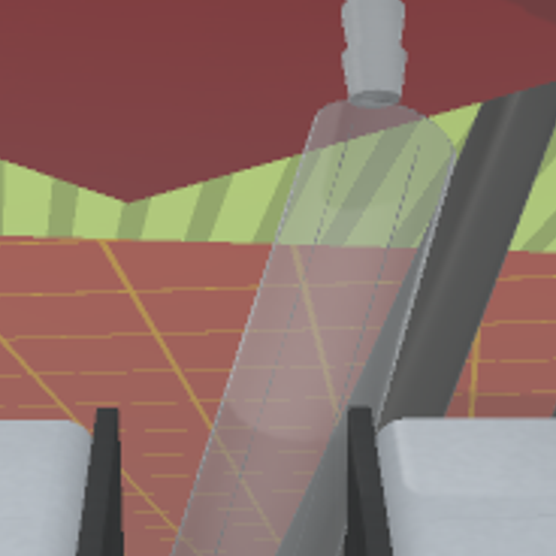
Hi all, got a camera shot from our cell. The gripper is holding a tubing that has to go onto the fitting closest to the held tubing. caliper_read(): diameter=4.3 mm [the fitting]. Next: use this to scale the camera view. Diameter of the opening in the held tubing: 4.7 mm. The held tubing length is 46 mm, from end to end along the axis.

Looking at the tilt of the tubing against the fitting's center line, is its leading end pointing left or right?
Right
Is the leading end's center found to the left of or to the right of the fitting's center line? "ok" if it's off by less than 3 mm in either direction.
ok
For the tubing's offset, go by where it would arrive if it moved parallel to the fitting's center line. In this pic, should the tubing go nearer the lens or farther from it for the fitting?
Nearer
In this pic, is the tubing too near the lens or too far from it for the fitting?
Too far
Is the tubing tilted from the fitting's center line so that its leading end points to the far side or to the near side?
Far side
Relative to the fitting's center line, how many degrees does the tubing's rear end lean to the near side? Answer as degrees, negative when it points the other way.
11
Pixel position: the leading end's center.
[385, 137]
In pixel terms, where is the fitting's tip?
[375, 99]
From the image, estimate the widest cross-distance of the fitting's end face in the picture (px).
51
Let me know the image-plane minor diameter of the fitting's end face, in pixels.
19
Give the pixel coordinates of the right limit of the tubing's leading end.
[456, 152]
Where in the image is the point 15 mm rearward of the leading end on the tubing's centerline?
[323, 335]
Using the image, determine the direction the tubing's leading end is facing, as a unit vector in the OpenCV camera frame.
[0.30, -0.88, 0.36]
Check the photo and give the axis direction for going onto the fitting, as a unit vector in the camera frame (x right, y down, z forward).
[0.00, -0.97, 0.23]
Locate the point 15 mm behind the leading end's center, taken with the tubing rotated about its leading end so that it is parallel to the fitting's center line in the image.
[390, 356]
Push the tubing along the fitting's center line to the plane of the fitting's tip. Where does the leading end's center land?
[384, 104]
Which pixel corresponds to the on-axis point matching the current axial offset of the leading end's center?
[375, 132]
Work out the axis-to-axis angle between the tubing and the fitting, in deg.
19
